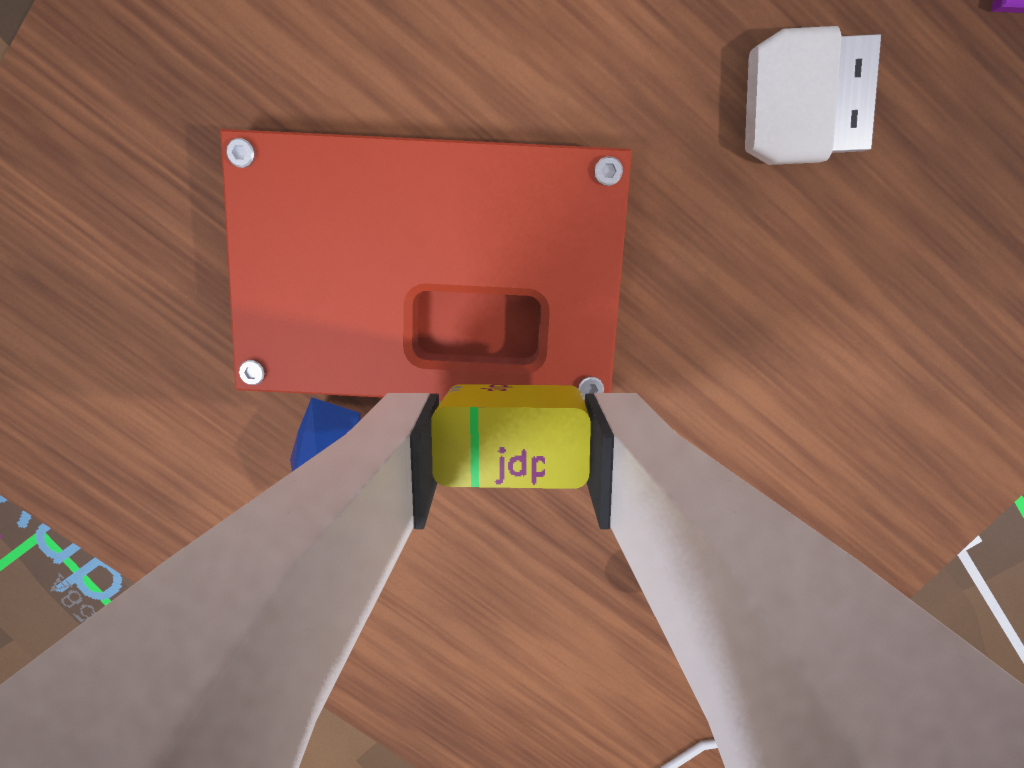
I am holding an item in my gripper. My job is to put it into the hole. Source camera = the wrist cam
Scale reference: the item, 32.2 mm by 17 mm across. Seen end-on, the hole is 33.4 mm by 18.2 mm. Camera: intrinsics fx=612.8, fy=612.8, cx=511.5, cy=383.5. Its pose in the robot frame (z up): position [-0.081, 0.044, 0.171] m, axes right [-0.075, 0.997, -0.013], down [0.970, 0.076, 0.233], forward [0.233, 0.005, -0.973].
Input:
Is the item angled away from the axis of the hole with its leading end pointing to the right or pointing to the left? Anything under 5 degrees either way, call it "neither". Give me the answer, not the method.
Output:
neither

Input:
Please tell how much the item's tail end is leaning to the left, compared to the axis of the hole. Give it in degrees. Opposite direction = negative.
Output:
+2
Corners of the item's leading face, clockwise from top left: [447, 384], [582, 385], [581, 454], [448, 452]

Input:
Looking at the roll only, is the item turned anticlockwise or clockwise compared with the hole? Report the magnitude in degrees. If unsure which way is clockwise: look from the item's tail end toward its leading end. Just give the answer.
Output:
Anticlockwise, 3 degrees

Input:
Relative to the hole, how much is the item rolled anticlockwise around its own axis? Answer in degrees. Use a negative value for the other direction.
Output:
+3
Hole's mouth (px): [475, 329]
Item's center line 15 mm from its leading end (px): [512, 436]

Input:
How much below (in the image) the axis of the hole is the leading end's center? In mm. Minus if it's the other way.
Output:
+19

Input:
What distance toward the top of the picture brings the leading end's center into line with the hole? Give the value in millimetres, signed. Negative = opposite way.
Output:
+19

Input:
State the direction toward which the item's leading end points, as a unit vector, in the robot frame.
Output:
[0.04, 0.03, -1.00]

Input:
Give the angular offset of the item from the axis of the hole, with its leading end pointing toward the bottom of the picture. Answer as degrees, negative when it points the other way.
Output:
+2

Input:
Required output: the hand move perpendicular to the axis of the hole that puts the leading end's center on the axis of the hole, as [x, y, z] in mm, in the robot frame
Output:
[-18.6, -11.6, 0.0]
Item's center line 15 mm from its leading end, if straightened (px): [514, 439]
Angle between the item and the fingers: 4 degrees
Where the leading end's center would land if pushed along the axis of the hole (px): [515, 402]
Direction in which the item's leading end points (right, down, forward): [0.04, -0.19, 0.98]
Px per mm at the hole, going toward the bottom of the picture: 3.9
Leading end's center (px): [514, 419]
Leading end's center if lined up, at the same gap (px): [471, 339]
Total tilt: 3 degrees
